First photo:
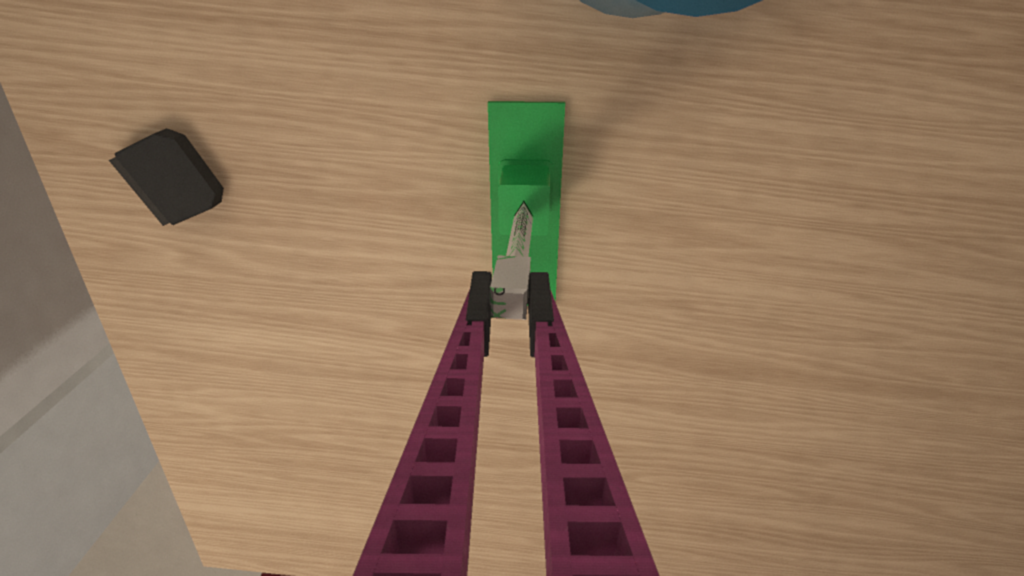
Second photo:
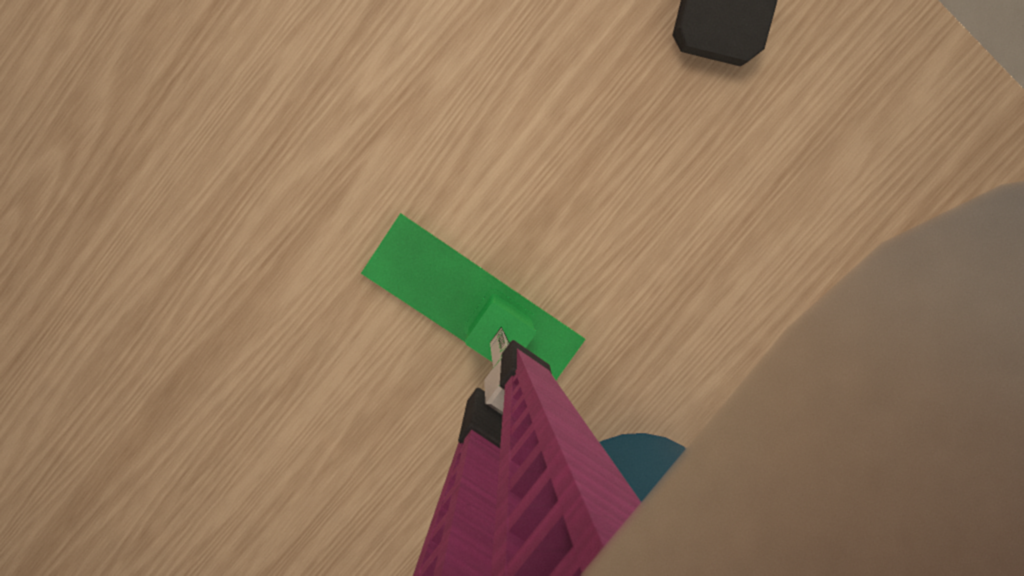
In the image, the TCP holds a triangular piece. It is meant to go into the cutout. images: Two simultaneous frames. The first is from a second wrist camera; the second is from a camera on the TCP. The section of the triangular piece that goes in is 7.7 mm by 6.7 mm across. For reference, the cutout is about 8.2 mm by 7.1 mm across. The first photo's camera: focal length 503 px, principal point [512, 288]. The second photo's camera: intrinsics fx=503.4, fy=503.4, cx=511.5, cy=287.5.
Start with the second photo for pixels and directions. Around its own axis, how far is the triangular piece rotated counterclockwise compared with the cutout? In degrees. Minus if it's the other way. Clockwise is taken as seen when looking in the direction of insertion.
-0.9
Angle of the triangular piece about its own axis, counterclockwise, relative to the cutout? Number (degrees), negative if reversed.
-0.9
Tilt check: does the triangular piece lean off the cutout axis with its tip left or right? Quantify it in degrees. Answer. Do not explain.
left, 2.4°
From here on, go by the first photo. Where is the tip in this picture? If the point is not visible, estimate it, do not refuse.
[523, 212]
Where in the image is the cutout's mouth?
[523, 210]
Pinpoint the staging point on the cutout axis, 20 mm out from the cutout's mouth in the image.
[522, 232]
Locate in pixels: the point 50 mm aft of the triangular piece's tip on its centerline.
[514, 270]
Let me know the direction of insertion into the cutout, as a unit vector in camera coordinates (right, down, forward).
[0.05, -0.53, 0.85]
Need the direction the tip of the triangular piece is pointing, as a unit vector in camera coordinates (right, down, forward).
[0.08, -0.50, 0.86]
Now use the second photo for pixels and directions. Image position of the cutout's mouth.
[500, 337]
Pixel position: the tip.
[500, 338]
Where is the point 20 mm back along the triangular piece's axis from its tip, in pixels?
[502, 350]
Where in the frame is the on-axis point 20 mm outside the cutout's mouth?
[500, 350]
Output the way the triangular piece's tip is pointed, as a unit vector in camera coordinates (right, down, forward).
[-0.07, -0.13, 0.99]
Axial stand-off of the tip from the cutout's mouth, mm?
1.4 mm
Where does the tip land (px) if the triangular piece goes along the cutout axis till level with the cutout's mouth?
[500, 337]
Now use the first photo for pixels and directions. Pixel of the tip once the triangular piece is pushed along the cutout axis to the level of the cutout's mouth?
[523, 211]
